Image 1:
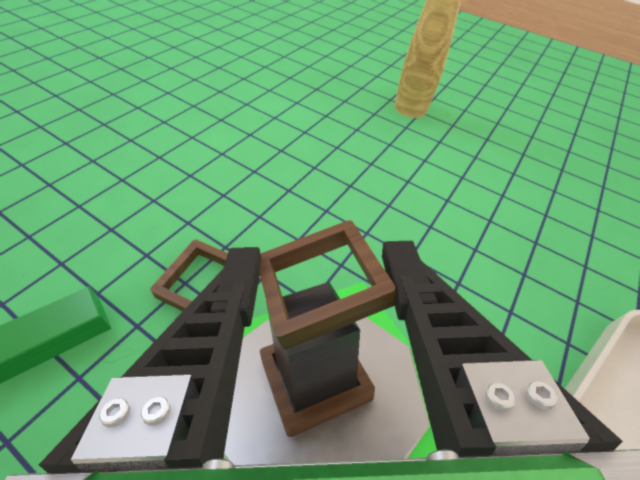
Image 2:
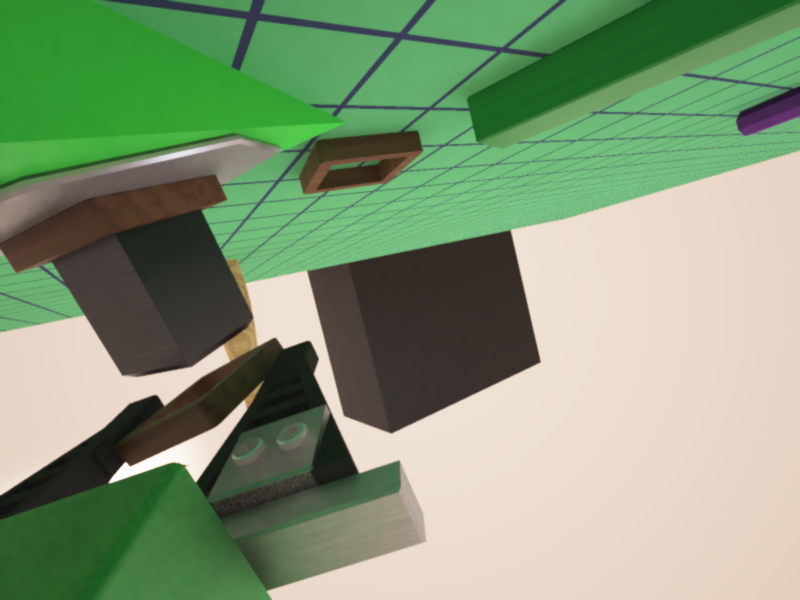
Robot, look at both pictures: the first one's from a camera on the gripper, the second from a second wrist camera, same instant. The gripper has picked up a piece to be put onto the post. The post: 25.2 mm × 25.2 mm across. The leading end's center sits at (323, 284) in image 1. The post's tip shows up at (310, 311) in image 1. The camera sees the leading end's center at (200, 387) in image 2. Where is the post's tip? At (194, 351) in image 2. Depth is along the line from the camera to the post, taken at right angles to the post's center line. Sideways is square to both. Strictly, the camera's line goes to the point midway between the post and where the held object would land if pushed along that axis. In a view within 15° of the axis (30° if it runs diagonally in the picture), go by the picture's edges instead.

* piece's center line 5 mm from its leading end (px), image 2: (211, 401)
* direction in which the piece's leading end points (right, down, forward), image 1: [0.22, 0.72, 0.65]
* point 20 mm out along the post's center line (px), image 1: (308, 267)
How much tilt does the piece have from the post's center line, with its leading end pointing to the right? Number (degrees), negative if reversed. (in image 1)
11
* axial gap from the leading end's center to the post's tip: 10.9 mm
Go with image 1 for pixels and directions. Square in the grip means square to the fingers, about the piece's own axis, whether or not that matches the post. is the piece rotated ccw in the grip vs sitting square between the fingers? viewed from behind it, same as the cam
yes
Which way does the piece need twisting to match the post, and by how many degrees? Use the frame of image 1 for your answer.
Counterclockwise, 6°
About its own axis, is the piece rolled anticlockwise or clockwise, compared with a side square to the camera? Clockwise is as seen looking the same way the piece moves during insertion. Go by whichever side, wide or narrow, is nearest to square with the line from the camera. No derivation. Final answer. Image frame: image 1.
anticlockwise
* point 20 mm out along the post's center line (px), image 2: (227, 411)
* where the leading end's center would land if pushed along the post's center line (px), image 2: (182, 354)
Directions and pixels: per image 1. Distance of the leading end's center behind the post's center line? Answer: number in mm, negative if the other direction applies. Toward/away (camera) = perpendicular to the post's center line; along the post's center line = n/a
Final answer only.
1.4
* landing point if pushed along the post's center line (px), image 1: (323, 307)
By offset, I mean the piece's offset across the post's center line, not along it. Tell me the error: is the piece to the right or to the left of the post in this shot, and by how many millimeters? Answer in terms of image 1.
To the right, 4.6 millimeters
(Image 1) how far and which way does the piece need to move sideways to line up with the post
4.6 mm left
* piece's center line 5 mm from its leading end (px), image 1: (319, 274)
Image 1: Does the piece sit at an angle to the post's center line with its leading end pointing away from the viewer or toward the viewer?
away
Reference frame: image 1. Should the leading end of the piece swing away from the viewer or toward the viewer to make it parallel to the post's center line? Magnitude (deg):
toward, 4°
